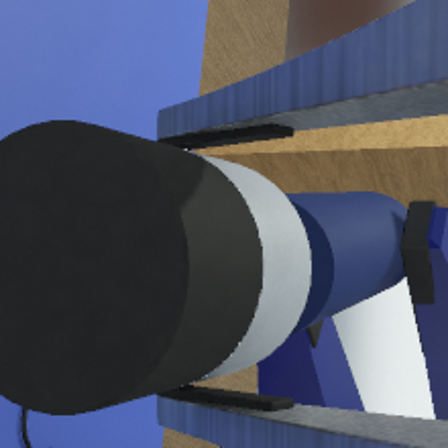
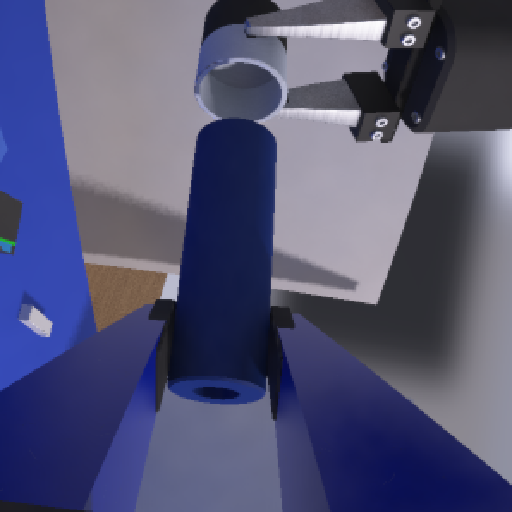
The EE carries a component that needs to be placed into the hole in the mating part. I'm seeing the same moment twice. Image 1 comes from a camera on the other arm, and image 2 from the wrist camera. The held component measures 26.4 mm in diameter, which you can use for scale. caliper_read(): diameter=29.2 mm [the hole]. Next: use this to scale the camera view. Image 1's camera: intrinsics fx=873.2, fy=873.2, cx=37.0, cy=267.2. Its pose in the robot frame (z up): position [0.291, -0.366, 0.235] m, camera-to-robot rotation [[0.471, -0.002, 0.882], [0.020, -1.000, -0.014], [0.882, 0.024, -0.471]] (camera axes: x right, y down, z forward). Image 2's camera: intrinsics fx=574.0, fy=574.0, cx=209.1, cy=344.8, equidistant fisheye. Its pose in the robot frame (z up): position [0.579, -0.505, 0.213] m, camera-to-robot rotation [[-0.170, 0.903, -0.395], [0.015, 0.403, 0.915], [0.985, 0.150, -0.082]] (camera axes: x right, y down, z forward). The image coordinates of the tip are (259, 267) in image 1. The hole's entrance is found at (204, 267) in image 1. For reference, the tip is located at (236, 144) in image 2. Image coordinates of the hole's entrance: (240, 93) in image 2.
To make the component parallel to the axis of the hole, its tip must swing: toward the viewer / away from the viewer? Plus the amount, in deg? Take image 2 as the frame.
4.5° away
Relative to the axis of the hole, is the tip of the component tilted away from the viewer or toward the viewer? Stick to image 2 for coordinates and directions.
Toward
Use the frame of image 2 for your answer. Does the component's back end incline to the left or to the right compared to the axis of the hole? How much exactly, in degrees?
0.1° left
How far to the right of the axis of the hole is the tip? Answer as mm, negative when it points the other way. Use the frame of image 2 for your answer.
-0.2
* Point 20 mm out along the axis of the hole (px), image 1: (249, 267)
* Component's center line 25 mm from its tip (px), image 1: (300, 258)
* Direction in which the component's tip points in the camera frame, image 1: [-0.54, 0.08, -0.84]
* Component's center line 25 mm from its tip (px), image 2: (231, 207)
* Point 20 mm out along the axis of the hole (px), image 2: (237, 132)
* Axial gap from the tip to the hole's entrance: 25.8 mm
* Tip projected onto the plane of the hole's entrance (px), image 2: (240, 93)
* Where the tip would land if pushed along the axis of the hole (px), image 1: (203, 267)
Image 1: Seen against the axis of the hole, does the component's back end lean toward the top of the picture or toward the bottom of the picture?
Up
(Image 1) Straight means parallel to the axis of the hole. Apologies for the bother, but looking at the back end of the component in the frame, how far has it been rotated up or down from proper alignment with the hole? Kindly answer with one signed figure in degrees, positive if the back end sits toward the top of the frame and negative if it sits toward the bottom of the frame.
+4.5°
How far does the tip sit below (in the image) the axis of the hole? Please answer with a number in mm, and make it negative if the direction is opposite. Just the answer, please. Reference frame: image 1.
0.0
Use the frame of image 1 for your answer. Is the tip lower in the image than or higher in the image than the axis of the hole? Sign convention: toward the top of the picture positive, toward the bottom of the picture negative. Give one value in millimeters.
0.0
